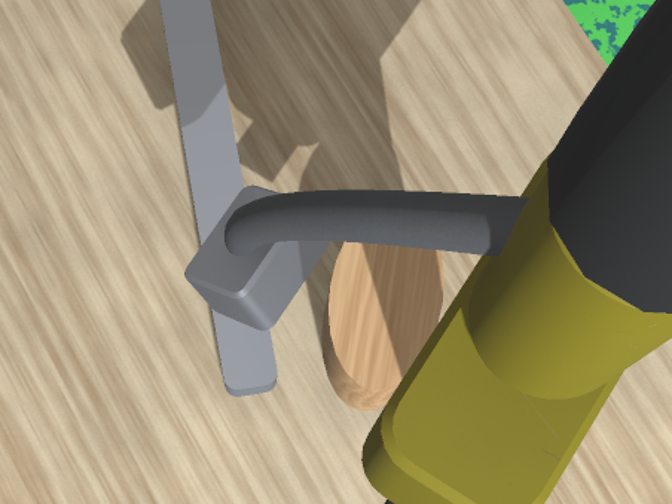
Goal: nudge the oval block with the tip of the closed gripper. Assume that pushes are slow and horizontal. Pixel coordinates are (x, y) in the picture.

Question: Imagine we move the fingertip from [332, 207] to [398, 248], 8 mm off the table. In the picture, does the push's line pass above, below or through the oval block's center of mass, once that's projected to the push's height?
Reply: Above it

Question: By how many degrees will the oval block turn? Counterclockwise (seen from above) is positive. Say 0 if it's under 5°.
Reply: -19
